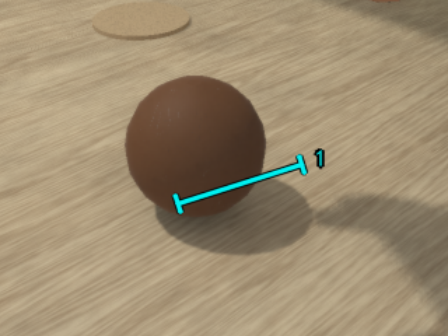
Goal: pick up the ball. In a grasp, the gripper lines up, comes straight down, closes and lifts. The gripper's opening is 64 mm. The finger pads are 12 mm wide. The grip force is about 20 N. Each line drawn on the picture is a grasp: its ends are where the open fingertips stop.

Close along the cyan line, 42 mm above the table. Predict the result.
The fingers miss it, and close on air.
